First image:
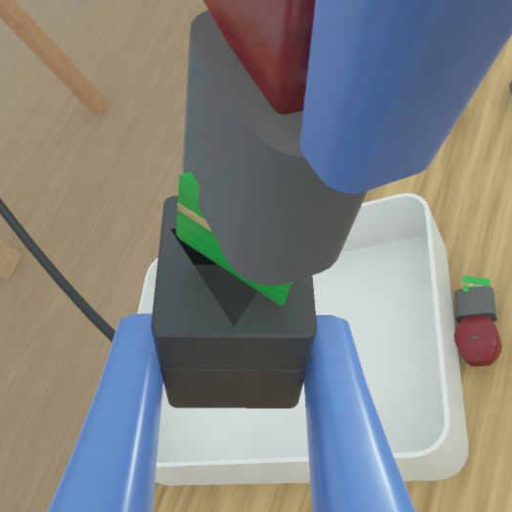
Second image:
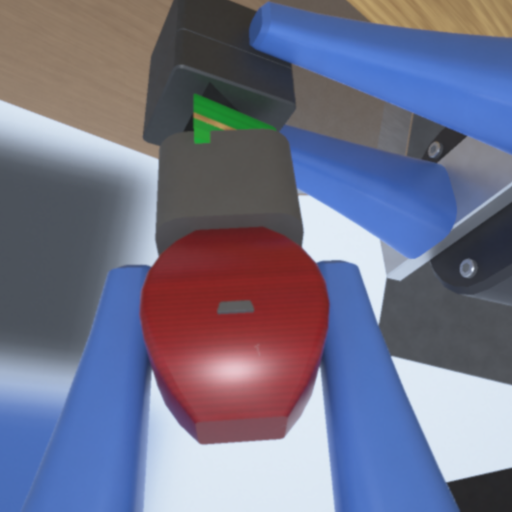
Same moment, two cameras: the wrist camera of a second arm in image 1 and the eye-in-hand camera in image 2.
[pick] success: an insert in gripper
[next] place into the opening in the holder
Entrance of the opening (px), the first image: (234, 259)
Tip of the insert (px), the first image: (249, 249)
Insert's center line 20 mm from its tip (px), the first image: (275, 132)
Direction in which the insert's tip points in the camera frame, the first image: [-0.13, 0.57, 0.81]
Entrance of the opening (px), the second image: (217, 124)
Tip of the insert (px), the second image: (223, 128)
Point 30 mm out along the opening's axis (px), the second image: (216, 260)
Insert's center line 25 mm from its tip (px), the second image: (229, 232)
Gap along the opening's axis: 2.6 mm
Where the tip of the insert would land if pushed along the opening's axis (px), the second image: (223, 118)
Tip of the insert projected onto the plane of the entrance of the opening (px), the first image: (249, 261)
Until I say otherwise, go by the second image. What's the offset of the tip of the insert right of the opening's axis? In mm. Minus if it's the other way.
1.1
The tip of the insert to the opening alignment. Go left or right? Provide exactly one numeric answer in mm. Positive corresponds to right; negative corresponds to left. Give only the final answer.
-1.1
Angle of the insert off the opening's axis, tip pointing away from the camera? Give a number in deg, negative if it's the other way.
6
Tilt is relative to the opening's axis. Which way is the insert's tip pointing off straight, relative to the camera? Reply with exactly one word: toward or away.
away
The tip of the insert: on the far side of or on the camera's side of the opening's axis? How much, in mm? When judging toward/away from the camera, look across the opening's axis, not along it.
1.7 mm to the camera's side
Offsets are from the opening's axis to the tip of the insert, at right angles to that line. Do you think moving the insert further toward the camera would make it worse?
Yes
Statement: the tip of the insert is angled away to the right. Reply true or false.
false
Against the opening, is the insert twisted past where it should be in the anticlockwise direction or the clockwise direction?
anticlockwise
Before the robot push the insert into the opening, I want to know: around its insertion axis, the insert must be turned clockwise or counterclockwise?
Clockwise
